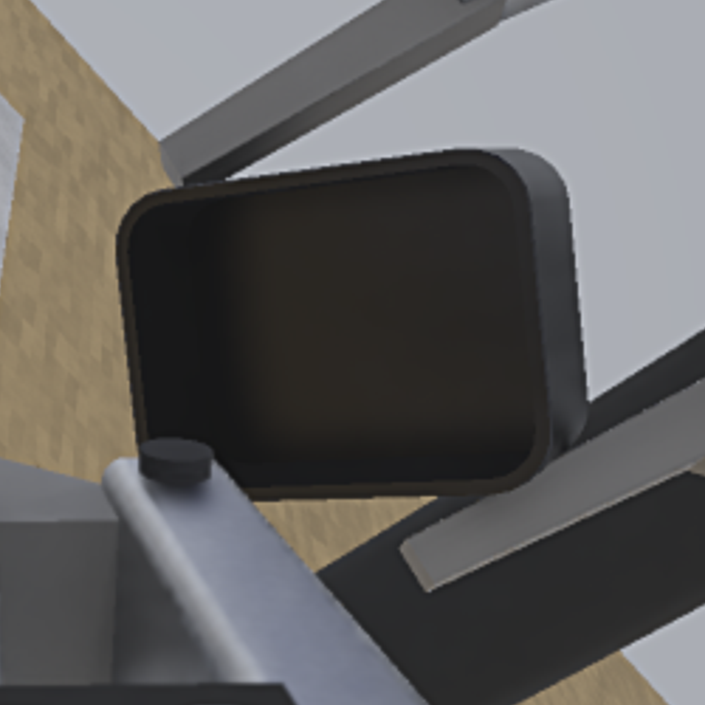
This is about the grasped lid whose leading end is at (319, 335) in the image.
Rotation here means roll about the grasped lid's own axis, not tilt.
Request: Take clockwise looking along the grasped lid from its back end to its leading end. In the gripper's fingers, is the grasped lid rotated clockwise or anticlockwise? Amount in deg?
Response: Anticlockwise, 29°

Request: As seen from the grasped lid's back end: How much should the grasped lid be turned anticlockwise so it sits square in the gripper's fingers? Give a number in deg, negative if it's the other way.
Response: -29
